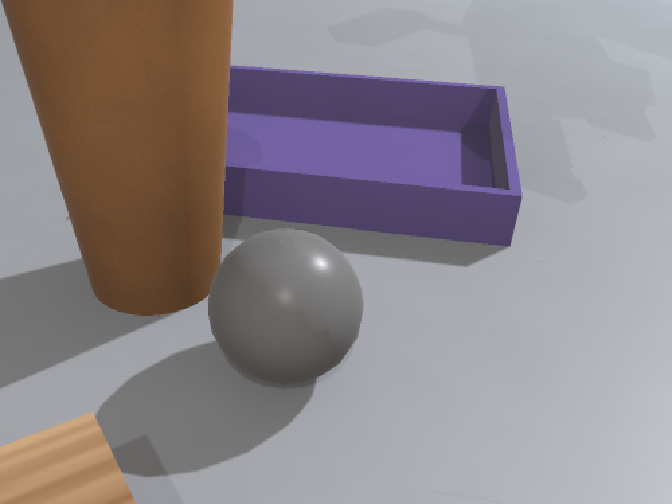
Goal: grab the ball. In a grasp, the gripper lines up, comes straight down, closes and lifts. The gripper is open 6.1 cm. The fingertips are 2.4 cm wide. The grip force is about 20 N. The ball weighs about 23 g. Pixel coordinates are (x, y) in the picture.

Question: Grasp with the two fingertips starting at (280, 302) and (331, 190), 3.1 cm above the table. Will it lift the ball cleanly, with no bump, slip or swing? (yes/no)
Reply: no
